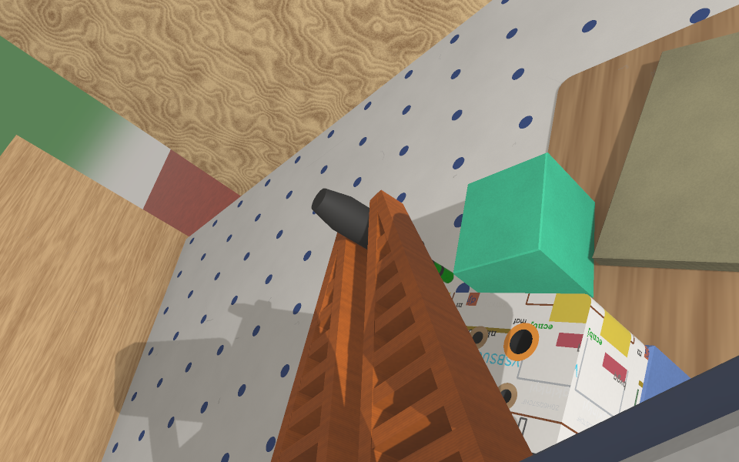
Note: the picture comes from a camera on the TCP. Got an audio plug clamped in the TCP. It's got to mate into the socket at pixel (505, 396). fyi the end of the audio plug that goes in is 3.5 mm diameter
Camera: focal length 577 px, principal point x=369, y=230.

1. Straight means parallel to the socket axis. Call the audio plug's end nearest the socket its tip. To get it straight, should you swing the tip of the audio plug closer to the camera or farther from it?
farther

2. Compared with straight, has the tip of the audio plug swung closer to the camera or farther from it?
closer

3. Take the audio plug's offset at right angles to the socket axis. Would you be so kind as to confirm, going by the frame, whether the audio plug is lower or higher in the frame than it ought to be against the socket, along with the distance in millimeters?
Higher, 17 mm

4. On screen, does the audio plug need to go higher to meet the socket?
No

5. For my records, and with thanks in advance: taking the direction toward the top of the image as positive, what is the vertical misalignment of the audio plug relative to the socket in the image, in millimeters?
+17 mm

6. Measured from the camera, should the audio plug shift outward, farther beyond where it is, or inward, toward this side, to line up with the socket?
Inward

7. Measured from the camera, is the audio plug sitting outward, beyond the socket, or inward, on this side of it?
Outward

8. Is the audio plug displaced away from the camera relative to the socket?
Yes

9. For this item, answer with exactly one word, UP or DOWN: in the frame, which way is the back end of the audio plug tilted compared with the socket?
DOWN

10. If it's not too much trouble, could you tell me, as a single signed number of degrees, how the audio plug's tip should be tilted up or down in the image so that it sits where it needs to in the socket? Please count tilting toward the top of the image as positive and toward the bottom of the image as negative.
-4°
